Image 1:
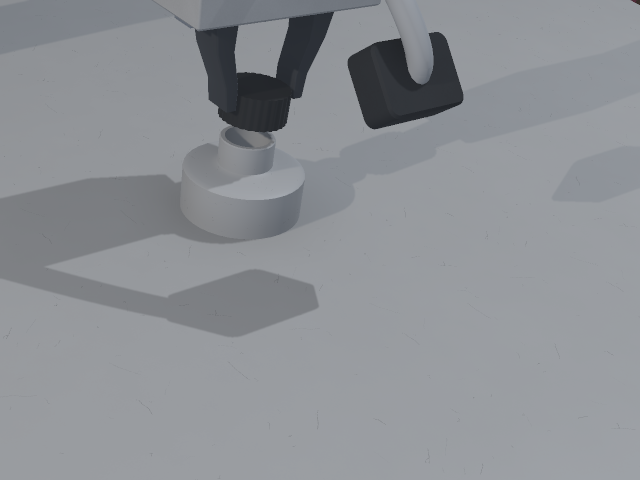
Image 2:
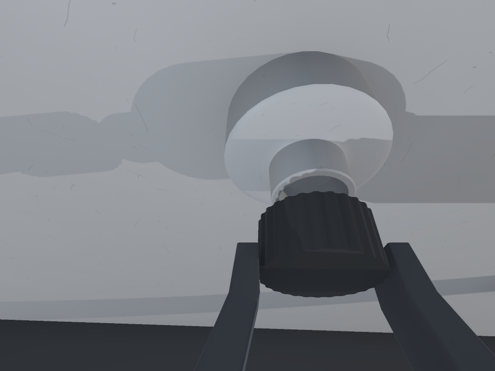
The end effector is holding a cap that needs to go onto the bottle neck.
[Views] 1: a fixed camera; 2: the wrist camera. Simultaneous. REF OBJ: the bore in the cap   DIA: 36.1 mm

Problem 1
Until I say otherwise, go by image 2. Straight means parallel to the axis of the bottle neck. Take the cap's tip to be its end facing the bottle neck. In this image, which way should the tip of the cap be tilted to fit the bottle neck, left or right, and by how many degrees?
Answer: Left, 2.9 degrees

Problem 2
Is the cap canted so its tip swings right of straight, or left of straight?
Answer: Right

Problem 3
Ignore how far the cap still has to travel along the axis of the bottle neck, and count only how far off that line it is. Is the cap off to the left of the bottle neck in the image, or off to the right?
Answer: It's off to the left.

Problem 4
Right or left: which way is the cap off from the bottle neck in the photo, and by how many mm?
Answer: Left, 1.8 mm

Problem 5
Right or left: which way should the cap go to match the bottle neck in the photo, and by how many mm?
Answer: Right, 1.8 mm
